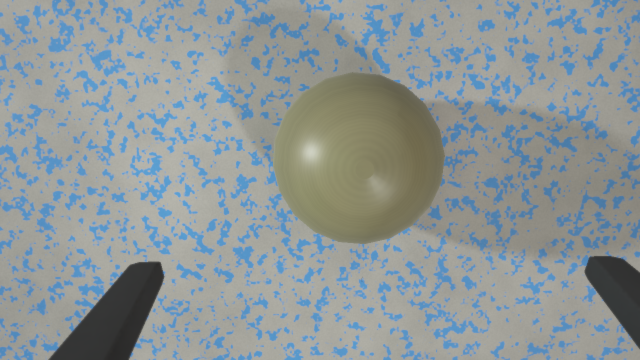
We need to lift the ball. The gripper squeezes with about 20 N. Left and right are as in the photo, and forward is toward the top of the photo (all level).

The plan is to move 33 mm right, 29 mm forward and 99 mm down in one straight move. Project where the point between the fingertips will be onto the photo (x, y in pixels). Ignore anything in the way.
[427, 122]

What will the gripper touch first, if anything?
The ball
